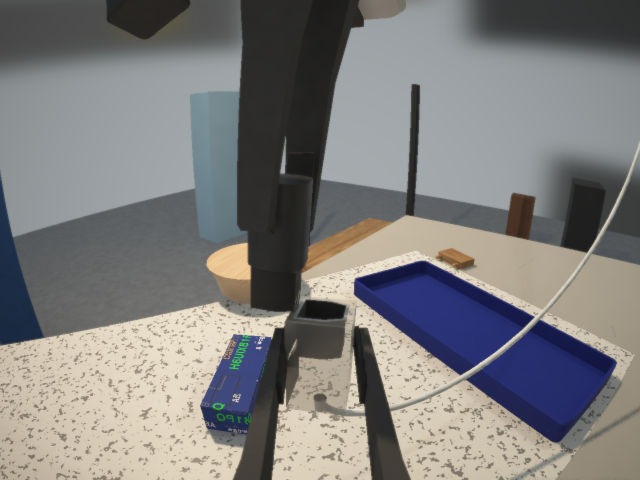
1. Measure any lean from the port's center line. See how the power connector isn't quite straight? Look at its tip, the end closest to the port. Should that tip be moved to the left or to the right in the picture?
Right
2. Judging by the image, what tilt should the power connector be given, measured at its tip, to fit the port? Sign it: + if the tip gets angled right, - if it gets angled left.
3°
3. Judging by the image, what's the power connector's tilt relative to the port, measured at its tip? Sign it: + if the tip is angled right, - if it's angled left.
-3°
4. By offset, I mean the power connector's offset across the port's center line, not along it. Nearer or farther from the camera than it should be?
farther
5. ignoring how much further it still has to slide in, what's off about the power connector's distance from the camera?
it's too far
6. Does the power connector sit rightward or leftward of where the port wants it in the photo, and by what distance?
Leftward, 15.2 mm
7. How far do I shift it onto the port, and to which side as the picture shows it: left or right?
15.2 mm to the right
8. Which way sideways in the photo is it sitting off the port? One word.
left
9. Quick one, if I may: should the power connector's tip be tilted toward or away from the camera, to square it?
Toward
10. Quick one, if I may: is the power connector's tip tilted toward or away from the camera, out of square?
Away
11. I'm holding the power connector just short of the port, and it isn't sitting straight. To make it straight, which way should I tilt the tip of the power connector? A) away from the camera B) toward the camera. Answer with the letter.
B
